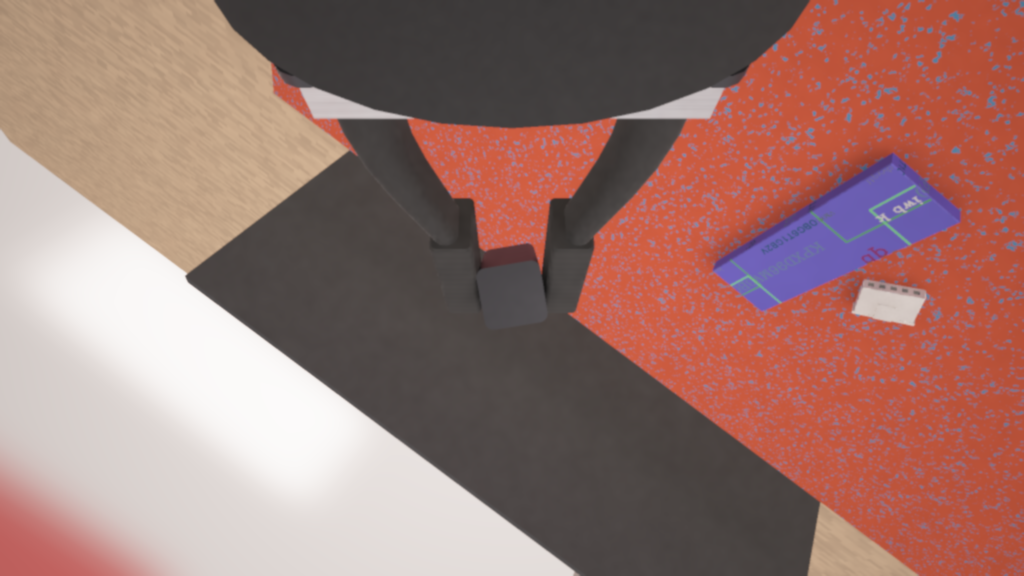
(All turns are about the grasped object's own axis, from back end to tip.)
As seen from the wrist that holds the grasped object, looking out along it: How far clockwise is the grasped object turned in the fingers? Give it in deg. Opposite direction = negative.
-10
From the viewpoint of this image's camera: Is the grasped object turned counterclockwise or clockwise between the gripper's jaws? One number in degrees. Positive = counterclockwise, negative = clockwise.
10
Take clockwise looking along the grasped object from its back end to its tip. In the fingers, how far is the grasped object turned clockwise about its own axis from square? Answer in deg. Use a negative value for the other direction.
-10
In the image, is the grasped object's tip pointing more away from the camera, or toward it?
Away
